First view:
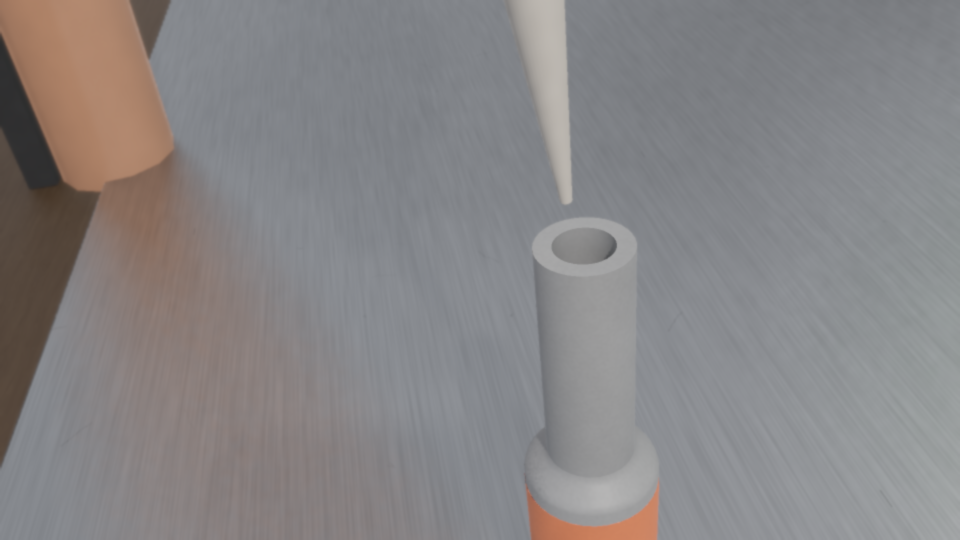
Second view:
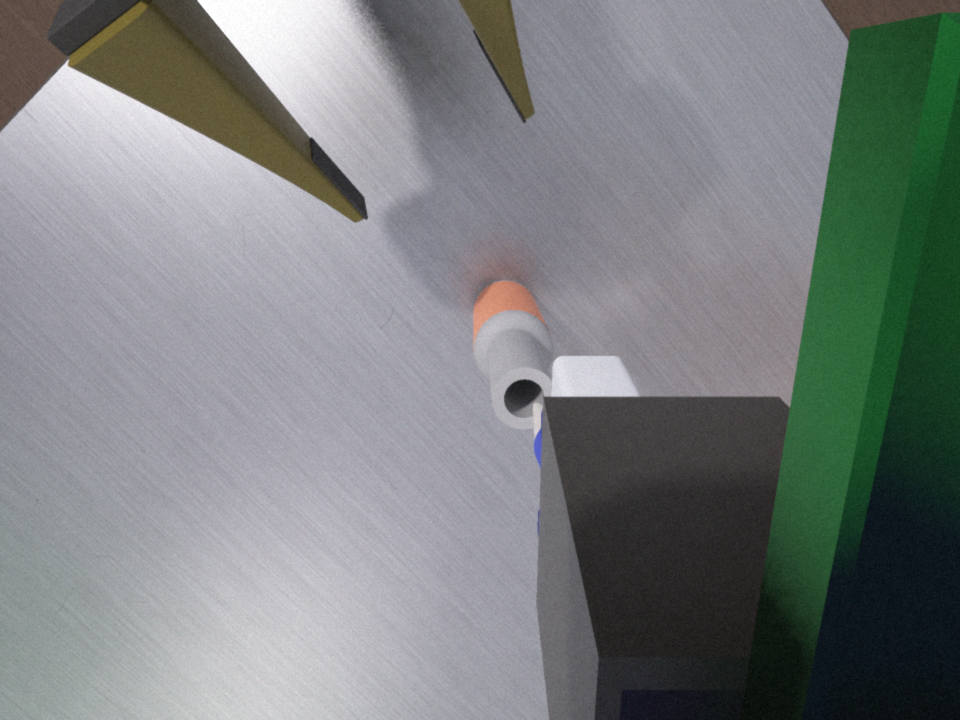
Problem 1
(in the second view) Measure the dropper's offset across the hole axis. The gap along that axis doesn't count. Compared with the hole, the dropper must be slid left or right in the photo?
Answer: Left

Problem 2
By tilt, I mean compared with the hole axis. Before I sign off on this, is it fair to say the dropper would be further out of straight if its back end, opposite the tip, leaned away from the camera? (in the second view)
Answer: No

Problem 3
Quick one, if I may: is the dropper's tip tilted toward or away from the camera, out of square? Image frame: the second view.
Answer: Away

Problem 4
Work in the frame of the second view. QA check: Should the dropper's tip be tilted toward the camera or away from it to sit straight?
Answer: The tip should be tilted 8.8° toward the camera.

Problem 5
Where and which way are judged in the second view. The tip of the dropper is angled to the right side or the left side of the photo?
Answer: It is angled to the left side.

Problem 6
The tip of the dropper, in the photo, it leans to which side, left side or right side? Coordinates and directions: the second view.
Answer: left

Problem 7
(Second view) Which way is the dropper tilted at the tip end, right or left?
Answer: Left
